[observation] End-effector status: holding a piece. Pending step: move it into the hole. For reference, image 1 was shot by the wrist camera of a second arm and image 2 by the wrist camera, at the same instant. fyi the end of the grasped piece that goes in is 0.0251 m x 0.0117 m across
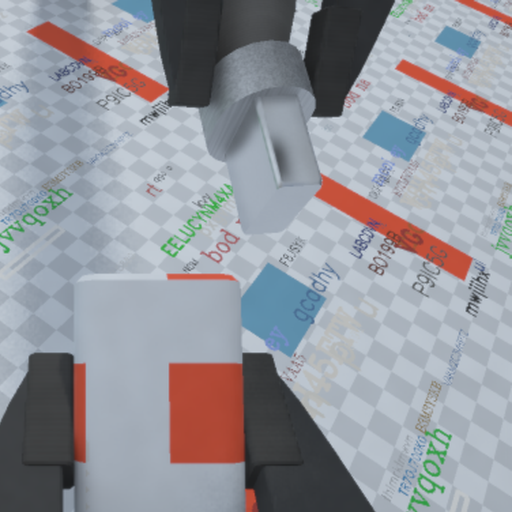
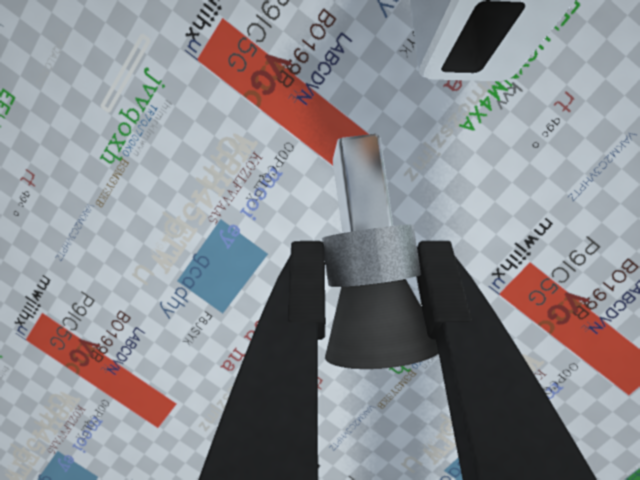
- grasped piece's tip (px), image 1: (280, 211)
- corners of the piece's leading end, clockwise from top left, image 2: (338, 138), (379, 133), (367, 155), (332, 159)
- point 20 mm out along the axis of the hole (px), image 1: (161, 198)
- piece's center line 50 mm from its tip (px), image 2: (377, 317)
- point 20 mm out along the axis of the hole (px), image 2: (490, 104)
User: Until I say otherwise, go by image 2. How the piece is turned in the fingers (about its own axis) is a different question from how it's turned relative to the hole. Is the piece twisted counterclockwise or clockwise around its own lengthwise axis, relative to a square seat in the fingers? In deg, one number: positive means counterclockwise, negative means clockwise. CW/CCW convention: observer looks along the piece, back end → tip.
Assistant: -1
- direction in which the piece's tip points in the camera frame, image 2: [-0.13, -0.99, 0.04]
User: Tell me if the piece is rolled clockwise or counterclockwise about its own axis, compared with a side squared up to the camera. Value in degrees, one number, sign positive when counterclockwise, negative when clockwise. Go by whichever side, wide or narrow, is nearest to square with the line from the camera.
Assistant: -8
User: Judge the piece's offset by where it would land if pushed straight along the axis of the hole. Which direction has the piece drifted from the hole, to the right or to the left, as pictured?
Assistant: It has drifted to the left.
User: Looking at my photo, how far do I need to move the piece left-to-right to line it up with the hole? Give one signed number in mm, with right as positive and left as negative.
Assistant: +38 mm
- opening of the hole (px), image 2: (479, 40)
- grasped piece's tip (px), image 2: (354, 147)
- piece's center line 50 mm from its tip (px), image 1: (239, 53)
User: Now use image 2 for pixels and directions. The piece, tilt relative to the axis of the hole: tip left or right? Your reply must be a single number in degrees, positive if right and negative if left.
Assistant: -1
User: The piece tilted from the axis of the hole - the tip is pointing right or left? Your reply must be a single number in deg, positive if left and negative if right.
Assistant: +1
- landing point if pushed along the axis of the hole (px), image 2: (349, 82)
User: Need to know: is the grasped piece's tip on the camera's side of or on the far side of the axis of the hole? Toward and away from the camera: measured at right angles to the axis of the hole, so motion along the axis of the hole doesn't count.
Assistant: far side
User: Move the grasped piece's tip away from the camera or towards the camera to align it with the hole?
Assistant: towards
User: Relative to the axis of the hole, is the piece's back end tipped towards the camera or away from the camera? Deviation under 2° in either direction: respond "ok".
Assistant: away
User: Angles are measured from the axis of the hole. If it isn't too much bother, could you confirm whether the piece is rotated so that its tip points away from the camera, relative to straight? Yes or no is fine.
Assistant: No
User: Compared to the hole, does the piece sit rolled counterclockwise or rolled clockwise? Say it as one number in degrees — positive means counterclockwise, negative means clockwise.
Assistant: +5
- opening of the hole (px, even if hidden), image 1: (162, 288)
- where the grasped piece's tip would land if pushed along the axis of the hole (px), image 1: (283, 299)
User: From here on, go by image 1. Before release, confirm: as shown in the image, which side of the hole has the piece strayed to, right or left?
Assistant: Right
